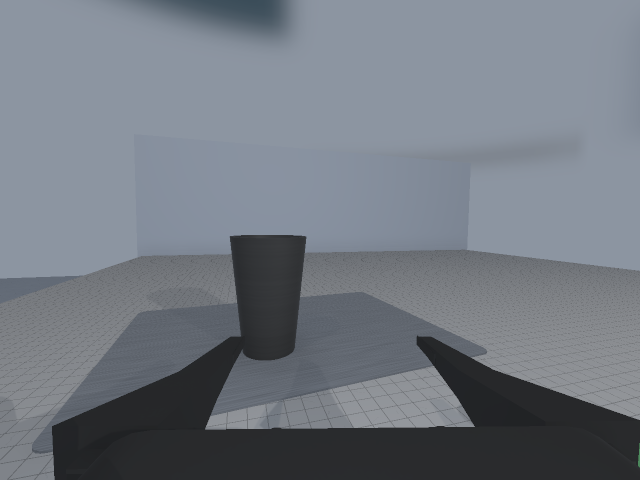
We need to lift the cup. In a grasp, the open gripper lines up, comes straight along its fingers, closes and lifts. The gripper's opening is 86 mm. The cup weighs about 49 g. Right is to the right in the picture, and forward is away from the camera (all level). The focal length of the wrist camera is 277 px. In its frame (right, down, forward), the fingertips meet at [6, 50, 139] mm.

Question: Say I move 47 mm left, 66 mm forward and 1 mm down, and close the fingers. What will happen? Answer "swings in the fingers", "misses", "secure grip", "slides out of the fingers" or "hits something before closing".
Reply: slides out of the fingers

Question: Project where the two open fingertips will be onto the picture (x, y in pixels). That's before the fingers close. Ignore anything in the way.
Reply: [205, 303] and [322, 303]

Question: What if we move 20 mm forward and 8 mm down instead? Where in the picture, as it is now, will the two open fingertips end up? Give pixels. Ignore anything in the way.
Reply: [254, 338] and [403, 338]

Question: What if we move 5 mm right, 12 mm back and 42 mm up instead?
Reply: [248, 258] and [439, 259]
